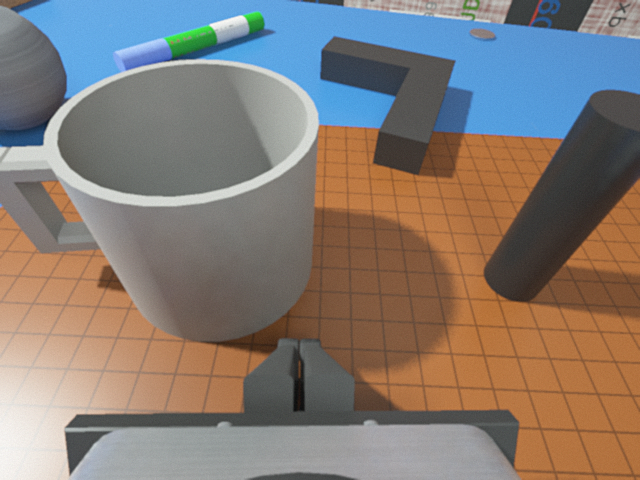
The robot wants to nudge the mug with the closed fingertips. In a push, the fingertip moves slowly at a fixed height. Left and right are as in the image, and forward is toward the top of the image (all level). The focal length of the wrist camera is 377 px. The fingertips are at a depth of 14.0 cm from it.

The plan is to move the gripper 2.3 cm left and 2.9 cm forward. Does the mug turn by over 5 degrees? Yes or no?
No
